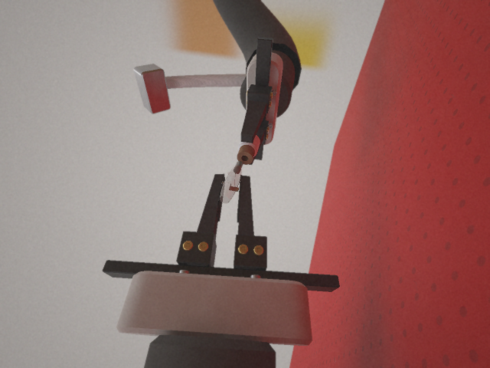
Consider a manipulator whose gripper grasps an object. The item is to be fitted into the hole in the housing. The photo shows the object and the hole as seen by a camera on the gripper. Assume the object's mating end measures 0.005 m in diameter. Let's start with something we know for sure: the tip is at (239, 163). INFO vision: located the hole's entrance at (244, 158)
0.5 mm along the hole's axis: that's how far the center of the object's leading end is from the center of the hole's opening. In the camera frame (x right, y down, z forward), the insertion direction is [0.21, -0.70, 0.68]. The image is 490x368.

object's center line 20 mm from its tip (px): (233, 178)
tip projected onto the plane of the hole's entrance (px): (240, 162)
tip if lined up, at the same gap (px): (244, 158)
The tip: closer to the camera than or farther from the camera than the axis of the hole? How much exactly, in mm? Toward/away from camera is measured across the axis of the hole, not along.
6 mm farther
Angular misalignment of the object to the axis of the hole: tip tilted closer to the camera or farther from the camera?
farther
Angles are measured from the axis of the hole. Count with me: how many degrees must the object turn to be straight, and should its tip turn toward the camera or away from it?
7.3 degrees, toward the camera.
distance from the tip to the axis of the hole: 6 mm
